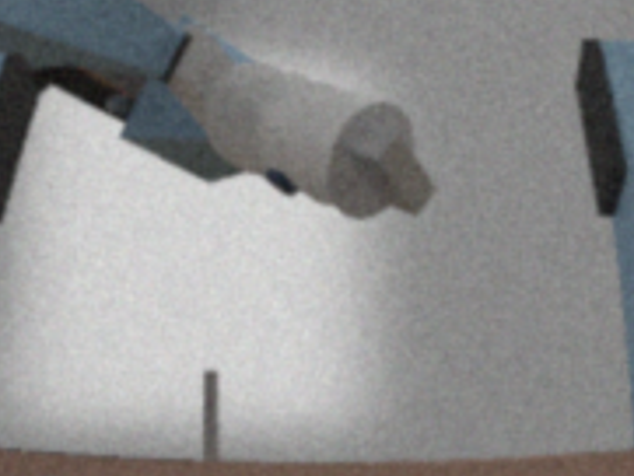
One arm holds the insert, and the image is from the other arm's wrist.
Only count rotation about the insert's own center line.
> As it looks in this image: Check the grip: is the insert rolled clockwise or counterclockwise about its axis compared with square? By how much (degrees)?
16 degrees clockwise
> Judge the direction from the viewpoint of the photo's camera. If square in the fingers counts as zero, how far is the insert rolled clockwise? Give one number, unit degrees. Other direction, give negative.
+16
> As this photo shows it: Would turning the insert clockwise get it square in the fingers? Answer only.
No
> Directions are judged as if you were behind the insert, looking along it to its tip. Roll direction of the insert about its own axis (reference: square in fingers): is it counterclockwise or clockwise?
Counterclockwise
